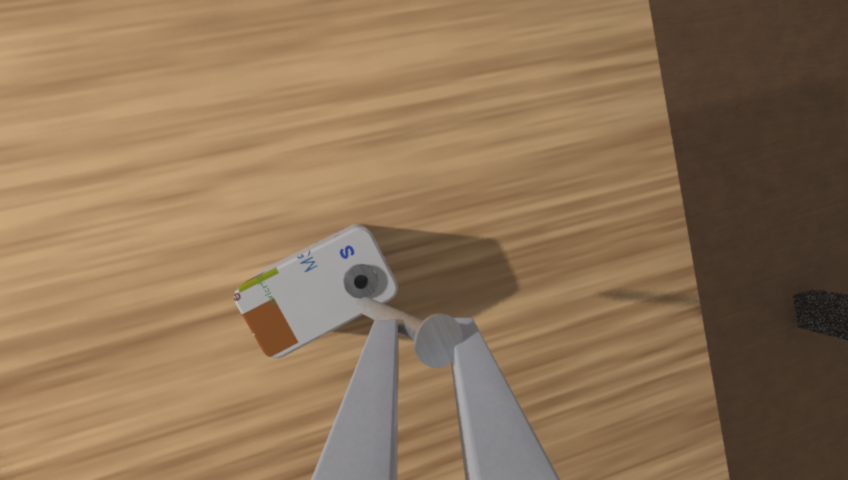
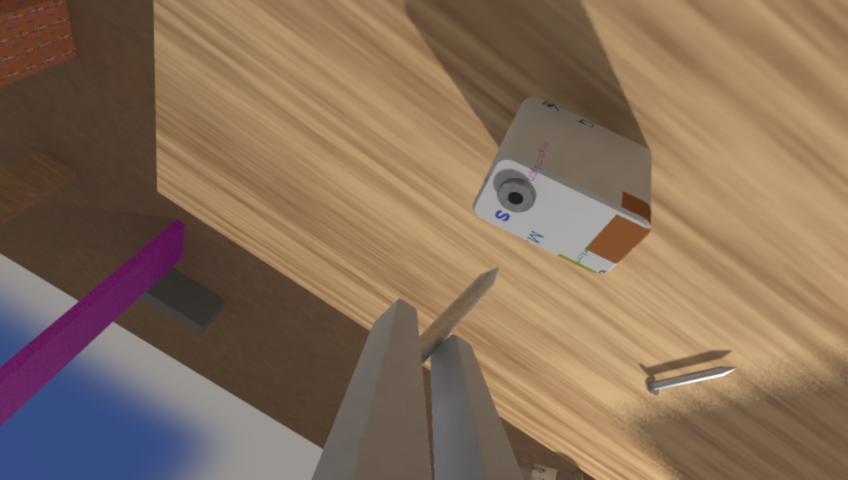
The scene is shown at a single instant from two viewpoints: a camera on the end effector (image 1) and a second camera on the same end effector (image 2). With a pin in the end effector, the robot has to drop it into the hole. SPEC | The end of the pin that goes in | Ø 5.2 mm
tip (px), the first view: (357, 301)
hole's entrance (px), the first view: (361, 281)
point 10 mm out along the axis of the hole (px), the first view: (362, 286)
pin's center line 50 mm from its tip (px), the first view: (436, 339)
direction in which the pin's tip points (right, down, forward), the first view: [-0.48, -0.02, 0.88]
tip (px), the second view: (497, 268)
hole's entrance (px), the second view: (515, 198)
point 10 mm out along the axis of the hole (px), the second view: (509, 215)
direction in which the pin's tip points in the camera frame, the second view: [0.57, -0.42, 0.70]
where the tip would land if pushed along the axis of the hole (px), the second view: (520, 202)
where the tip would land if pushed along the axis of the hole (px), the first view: (354, 283)

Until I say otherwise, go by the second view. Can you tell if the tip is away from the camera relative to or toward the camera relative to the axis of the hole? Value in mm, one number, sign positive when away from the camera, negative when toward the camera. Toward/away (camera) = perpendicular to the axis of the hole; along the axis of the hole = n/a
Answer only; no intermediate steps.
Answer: +1.0

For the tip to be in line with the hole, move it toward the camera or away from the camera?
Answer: toward

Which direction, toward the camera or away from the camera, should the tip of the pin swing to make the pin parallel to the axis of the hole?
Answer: toward

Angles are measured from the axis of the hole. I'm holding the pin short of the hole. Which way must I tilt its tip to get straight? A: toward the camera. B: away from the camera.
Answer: A

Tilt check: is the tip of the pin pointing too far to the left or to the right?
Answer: right

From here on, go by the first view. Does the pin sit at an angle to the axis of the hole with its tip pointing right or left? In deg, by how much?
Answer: left, 18°

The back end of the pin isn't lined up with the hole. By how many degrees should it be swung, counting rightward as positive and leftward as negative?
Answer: -18°
